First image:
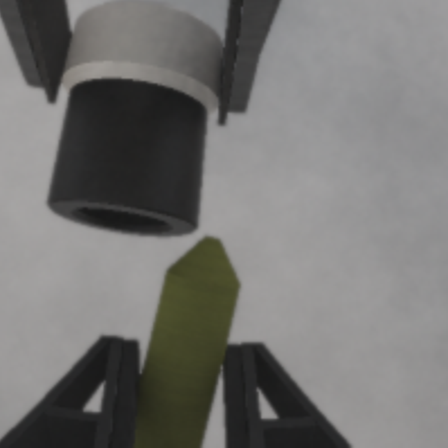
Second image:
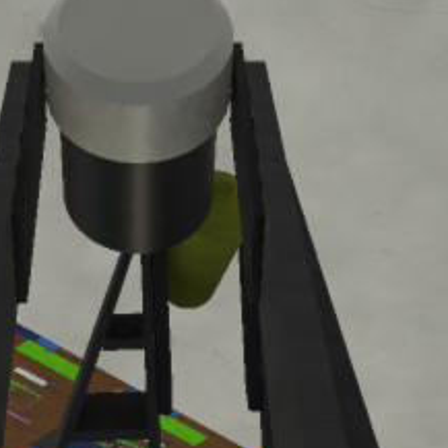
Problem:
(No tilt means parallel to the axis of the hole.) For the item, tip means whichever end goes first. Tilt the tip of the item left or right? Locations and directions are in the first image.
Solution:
Left
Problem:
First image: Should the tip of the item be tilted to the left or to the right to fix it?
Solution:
The tip should be tilted to the left.
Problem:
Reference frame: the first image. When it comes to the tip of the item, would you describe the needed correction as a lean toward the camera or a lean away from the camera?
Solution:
Away
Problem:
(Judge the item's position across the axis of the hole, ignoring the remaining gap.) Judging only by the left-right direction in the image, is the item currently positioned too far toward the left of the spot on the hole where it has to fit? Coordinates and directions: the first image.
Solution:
No
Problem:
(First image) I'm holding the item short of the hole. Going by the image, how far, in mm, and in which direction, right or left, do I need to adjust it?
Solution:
12.6 mm, left
